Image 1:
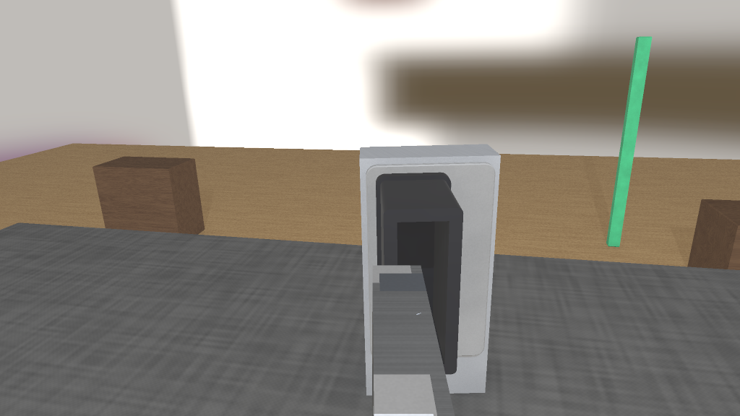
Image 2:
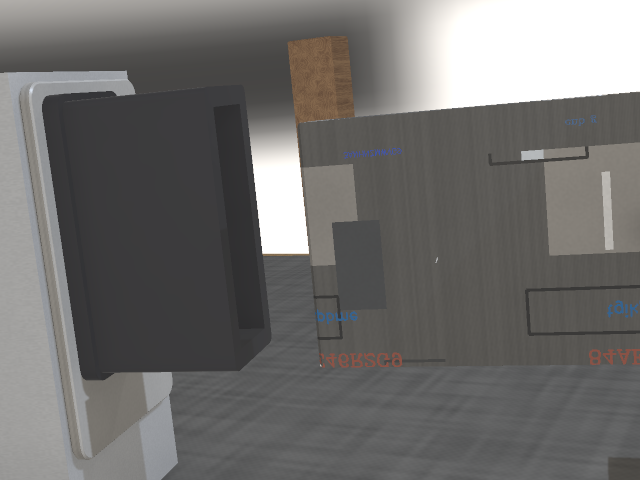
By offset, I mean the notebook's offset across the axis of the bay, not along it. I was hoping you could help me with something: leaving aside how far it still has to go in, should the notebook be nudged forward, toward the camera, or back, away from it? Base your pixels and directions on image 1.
forward

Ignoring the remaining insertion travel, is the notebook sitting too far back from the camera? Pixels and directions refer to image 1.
Yes.

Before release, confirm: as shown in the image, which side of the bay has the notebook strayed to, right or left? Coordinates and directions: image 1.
Left

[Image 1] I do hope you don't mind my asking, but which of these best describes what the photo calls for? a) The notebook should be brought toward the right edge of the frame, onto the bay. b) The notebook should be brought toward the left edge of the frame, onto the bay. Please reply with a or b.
a
